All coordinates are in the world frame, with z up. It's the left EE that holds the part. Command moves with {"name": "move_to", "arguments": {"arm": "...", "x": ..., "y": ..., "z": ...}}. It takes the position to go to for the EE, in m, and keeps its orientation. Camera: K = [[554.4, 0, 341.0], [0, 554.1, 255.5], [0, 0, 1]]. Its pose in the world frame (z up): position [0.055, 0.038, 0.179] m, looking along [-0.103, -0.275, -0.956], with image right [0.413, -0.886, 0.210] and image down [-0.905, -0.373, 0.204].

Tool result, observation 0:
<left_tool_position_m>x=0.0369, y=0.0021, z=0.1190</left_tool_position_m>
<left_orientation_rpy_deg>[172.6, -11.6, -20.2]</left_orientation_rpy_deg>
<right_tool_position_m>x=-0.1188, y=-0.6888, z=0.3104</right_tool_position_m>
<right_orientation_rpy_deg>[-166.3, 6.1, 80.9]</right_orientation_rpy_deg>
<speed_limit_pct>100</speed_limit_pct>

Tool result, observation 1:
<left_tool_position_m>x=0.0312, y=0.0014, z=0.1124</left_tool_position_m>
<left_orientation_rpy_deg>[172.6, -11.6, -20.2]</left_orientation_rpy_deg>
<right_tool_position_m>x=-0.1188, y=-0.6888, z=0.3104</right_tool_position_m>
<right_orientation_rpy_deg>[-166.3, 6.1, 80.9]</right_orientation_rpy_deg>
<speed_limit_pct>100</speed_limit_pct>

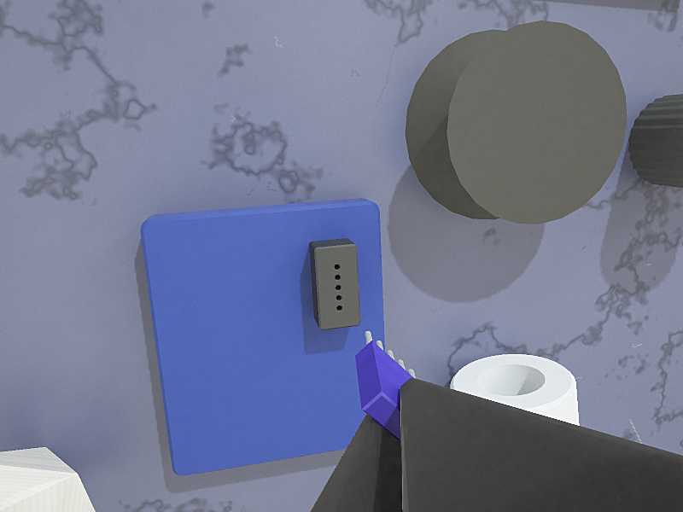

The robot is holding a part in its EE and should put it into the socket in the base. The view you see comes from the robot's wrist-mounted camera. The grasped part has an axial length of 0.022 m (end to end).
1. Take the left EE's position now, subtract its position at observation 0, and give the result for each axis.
x=-0.0057, y=-0.0007, z=-0.0066
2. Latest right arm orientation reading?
[-166.3, 6.1, 80.9]
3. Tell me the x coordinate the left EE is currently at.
0.0312
